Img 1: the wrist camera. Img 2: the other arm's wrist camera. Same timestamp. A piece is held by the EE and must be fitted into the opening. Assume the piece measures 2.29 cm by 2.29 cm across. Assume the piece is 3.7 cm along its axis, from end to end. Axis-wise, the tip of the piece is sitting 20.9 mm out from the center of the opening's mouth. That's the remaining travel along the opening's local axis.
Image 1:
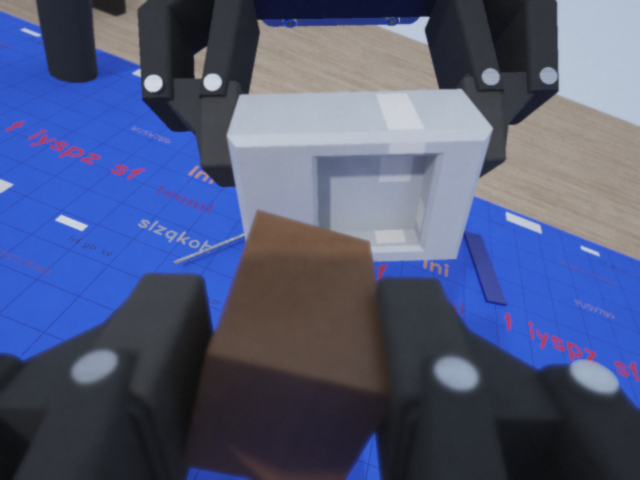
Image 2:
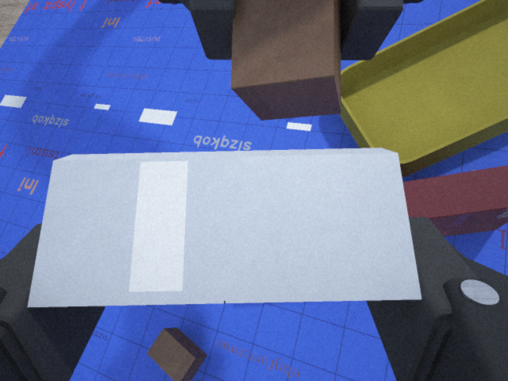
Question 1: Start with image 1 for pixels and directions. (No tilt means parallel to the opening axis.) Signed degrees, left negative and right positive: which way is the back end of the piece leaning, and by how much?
-1.6°

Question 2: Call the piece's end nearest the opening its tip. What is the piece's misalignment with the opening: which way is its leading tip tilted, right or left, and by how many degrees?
Right, 1.6 degrees

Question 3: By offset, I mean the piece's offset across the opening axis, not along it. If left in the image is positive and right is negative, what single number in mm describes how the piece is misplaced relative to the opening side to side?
+18.3 mm

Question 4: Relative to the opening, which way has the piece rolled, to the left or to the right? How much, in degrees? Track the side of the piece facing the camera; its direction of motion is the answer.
Right, 18.1°

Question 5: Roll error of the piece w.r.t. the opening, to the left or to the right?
Right

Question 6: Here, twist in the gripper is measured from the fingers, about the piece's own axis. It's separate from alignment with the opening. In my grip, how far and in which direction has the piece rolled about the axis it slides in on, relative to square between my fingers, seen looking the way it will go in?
16.7° clockwise

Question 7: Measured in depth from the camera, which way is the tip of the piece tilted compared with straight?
Away from the camera
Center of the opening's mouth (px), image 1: (373, 208)
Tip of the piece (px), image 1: (298, 271)
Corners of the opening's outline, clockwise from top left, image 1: (317, 160), (438, 157), (420, 248), (318, 251)
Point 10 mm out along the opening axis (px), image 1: (379, 234)
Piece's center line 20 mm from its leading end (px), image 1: (291, 339)
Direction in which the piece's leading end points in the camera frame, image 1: [0.02, -0.50, 0.87]
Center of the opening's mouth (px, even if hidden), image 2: (215, 183)
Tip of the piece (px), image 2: (290, 102)
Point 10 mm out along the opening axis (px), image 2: (216, 143)
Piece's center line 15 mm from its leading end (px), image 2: (291, 45)
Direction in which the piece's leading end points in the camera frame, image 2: [-0.02, 0.99, -0.11]
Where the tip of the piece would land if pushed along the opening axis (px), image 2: (295, 181)
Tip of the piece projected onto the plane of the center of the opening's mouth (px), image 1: (299, 211)

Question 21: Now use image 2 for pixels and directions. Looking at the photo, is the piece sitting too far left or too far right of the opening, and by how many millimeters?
Too far right, 18.3 mm

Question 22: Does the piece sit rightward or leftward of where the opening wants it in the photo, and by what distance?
Rightward, 18.3 mm
